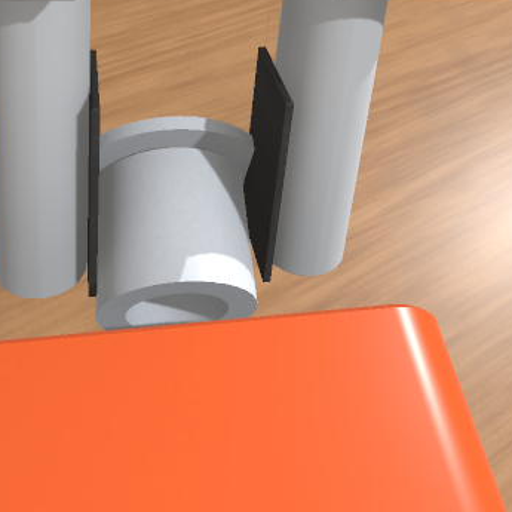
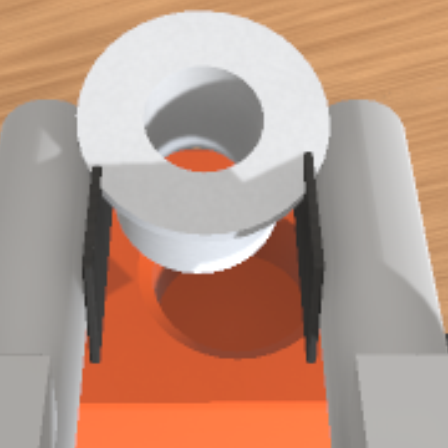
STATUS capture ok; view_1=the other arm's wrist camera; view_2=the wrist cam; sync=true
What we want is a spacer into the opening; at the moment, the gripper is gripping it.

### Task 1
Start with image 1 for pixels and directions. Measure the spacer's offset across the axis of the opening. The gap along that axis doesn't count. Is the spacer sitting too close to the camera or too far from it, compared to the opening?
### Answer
Too far

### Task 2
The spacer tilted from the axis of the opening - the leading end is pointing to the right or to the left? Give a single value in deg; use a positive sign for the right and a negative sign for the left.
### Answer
-3

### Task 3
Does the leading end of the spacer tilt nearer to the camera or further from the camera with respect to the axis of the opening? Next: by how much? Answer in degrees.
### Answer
Further, 6°

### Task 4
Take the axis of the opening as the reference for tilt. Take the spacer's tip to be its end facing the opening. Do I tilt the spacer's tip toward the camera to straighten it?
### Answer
Yes.

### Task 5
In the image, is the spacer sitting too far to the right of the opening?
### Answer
No

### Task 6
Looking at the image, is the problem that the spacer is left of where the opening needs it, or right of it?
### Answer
It's left of it.

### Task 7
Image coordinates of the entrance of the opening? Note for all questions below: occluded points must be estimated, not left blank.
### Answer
x=235, y=394

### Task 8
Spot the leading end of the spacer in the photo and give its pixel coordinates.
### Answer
x=177, y=313

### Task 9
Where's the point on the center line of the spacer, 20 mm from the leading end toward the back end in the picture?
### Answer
x=169, y=171

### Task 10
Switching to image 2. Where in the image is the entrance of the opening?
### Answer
x=236, y=268

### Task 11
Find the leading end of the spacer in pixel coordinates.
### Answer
x=197, y=195

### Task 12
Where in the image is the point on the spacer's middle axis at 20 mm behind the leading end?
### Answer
x=203, y=120

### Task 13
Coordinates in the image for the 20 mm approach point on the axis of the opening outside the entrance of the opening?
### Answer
x=240, y=187

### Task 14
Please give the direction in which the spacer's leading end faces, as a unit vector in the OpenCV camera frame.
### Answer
[-0.06, 0.43, 0.90]

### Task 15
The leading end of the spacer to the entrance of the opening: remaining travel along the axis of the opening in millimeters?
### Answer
12 mm

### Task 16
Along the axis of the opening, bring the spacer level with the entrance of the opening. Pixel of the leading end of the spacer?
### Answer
x=197, y=242

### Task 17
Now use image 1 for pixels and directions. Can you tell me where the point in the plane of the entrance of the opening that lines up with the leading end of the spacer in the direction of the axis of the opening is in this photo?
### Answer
x=188, y=412

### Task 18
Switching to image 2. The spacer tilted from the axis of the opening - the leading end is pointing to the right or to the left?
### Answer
Left

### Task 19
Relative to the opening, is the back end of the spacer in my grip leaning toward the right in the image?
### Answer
Yes

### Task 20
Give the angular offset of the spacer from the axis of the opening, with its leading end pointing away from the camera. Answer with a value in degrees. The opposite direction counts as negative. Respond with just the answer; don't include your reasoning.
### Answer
7
